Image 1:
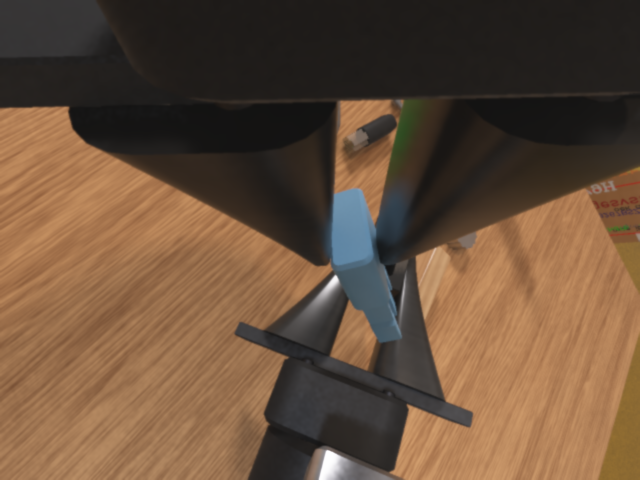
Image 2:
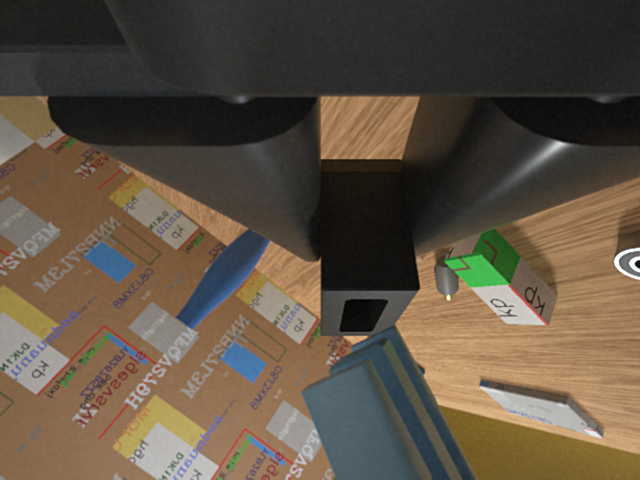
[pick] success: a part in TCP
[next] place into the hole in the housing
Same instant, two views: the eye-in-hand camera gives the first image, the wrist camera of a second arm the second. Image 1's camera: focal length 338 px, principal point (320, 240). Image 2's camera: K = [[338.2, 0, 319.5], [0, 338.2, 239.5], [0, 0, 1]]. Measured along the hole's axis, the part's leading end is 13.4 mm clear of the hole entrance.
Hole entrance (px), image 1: (390, 245)
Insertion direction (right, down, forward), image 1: [0.01, 0.33, 0.94]
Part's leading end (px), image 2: (357, 351)
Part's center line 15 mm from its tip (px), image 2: (414, 466)
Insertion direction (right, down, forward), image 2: [0.00, -0.87, 0.49]

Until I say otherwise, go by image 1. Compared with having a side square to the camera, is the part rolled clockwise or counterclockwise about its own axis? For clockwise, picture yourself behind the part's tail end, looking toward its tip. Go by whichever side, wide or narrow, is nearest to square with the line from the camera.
Clockwise

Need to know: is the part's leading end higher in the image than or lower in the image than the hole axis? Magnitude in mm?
Lower, 30 mm
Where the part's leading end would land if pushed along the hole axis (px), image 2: (353, 260)
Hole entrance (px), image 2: (360, 318)

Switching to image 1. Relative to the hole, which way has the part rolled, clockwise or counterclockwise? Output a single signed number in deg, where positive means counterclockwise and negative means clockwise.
26
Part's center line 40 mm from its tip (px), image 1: (355, 243)
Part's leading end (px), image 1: (385, 312)
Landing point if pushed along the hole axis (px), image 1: (379, 316)
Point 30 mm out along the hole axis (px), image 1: (406, 218)
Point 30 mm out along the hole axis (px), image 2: (370, 476)

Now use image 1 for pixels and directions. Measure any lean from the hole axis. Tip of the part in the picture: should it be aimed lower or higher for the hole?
higher

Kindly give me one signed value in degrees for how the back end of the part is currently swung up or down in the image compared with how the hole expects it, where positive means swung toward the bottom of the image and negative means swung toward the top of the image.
-22°

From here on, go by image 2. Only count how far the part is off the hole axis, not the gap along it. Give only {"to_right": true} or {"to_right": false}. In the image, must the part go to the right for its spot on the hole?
{"to_right": true}

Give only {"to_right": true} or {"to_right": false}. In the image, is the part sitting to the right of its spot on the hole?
{"to_right": false}
